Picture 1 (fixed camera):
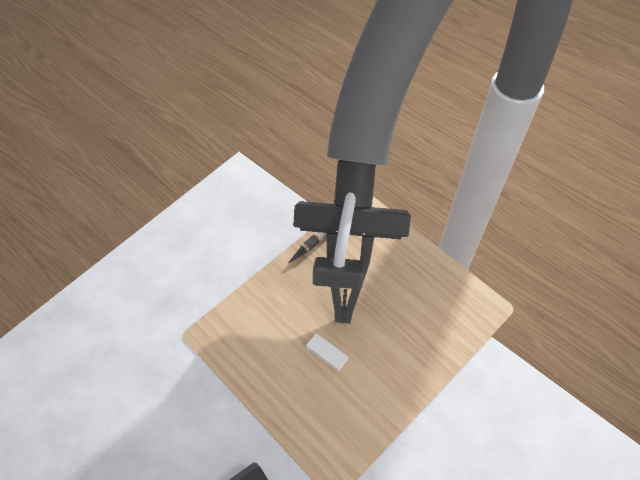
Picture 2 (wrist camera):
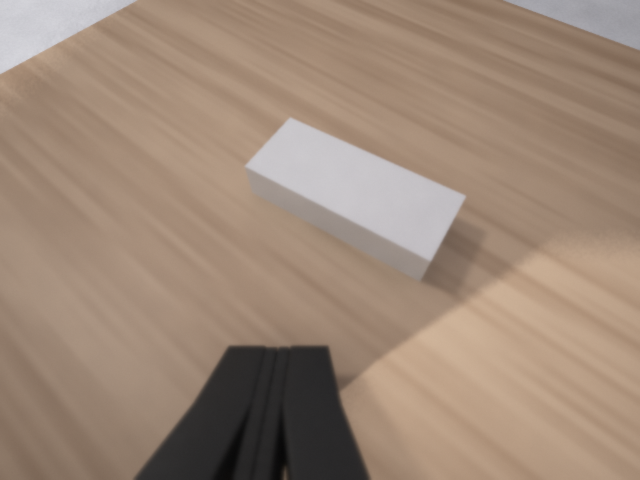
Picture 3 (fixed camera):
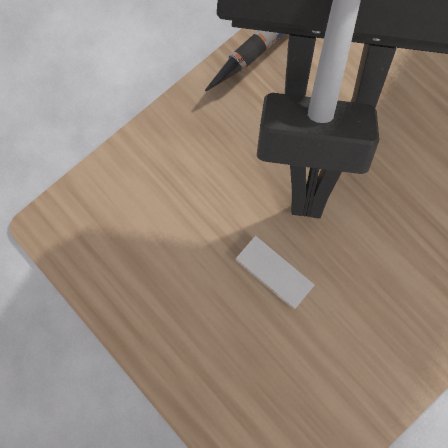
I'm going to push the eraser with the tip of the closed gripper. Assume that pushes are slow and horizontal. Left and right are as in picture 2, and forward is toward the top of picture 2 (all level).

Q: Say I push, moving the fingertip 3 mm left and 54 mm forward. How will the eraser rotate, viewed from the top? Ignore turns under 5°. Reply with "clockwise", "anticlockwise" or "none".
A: clockwise
